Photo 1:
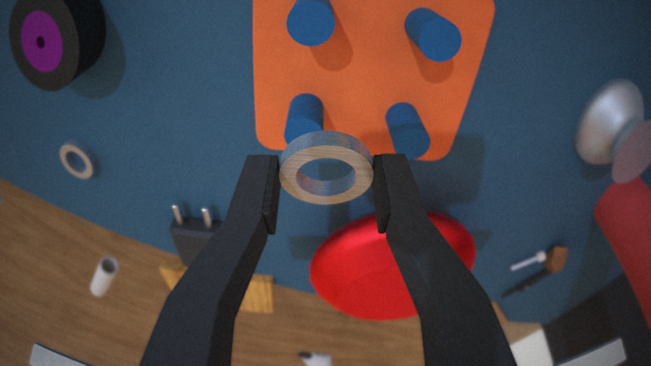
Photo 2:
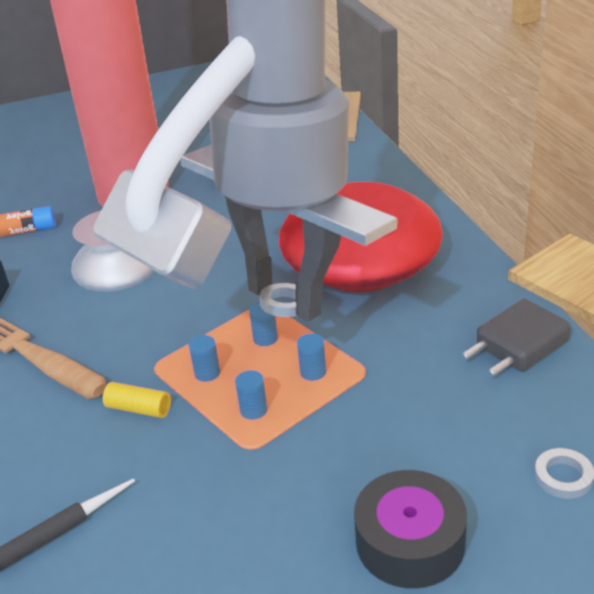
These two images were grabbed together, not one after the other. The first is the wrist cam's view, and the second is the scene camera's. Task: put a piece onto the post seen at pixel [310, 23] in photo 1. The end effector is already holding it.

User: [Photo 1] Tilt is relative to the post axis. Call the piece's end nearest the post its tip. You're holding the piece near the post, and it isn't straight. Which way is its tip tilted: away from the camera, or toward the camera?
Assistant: toward
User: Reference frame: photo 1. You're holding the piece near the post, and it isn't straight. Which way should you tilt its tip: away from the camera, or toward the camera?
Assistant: away
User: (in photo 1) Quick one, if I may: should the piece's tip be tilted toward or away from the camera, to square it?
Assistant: Away
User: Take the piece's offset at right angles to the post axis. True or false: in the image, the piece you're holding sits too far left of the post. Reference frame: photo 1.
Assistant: False
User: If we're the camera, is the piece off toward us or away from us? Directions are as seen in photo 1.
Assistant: away from us
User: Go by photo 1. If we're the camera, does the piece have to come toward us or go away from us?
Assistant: toward us
